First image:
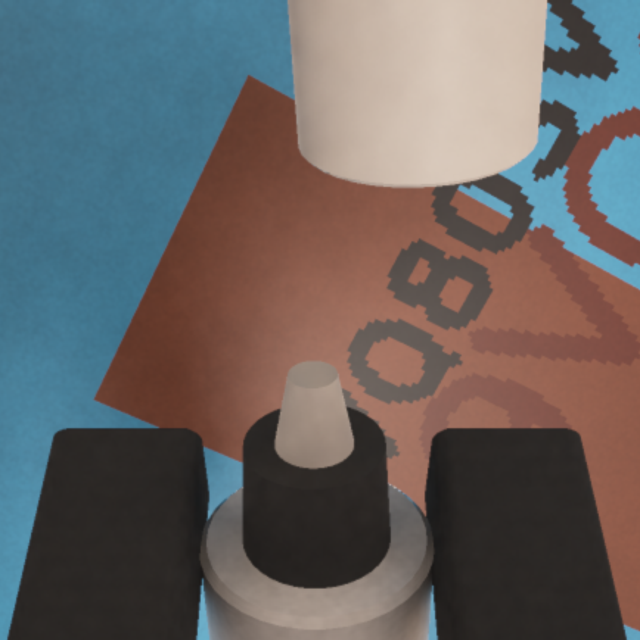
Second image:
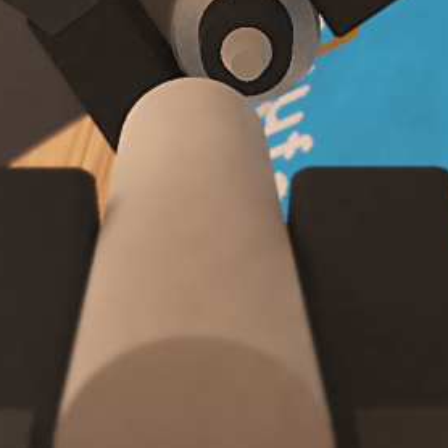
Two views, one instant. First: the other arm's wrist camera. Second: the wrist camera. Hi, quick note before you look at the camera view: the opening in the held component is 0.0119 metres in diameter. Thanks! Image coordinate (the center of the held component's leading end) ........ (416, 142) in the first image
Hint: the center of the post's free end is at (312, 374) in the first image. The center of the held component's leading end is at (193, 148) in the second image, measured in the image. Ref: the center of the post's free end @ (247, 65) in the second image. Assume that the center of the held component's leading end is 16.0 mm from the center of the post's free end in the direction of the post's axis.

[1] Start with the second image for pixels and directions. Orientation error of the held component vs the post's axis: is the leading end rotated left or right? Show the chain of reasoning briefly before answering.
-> Leading end at (193, 148)
30 mm back along its center line: (193, 283)
If it were straight, that would be at (177, 293)
The difference has a component of 15.8 px right
At about 14.93 px/mm, that's 15.8 / 14.93 = 1.1 mm
Its tail end leans asin(1.1 / 30) = 2° that way, so its leading end points left
Final answer: Left
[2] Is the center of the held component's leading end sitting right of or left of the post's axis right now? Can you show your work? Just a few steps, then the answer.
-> Leading end at (193, 148), post at (247, 65)
Gap along the axis ≈ 16.0 mm
Pushed straight on, it lands at (198, 99)
Its miss has a component of 47.0 px left
Scale that way ≈ 9.44 px/mm
Offset = 47.0 / 9.44 = 5.0 mm
Final answer: Left
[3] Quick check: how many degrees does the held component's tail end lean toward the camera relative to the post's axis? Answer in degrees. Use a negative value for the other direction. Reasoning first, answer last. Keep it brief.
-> Leading end at (193, 148)
30 mm back along its center line: (193, 283)
If it were straight, that would be at (177, 293)
The difference has a component of 10.1 px toward the camera
At about 13.57 px/mm, that's 10.1 / 13.57 = 0.7 mm
Its tail end leans asin(0.7 / 30) = 1° that way, so its leading end points away from the camera
Final answer: 1
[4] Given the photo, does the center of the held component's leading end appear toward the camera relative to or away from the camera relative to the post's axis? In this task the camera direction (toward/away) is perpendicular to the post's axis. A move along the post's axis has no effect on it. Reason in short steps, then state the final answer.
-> The second image: leading end at (193, 148), post at (247, 65)
The first image: leading end at (416, 142), post at (312, 374)
Let g be the gap along the axis, d the offset away from the second image's camera, and s the offset to the right in the second image
s ≈ -5.0 mm
In the second image it looks 7.4 mm out along the axis: 0.25 g + 0.96 d + 0.08 s = 7.4
In the first image it looks 13.3 mm out along the axis: 0.83 g + 0.43 d + 0.34 s = 13.3
Solving: g = 16.0 mm, d = 4.0 mm
Final answer: Away
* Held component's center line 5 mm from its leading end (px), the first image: (416, 53)
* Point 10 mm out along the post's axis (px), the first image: (309, 238)
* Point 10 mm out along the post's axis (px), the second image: (248, 91)
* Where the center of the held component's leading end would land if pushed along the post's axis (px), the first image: (406, 372)
